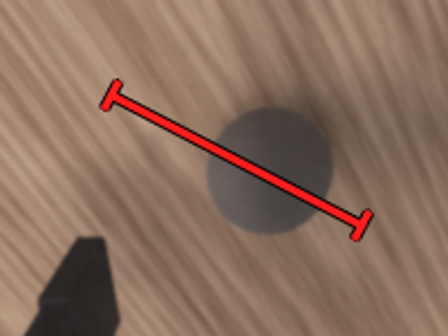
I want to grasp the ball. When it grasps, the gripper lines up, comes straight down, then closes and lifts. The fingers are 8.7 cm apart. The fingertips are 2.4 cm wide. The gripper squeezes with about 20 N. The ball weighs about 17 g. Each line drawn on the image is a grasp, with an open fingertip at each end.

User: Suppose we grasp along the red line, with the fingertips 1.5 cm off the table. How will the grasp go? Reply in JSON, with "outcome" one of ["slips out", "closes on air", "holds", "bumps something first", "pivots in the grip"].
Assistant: {"outcome": "holds"}
